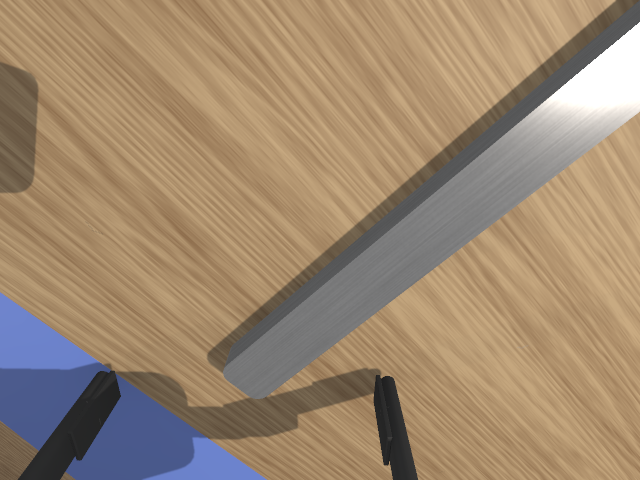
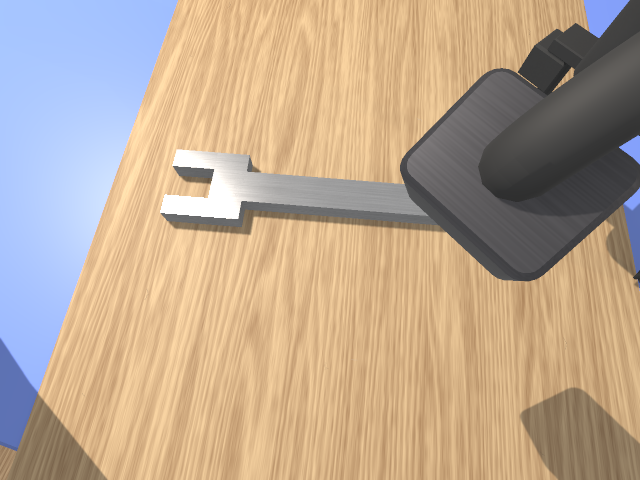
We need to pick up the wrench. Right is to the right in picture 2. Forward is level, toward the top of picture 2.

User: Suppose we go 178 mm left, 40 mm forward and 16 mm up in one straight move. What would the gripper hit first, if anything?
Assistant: Nothing
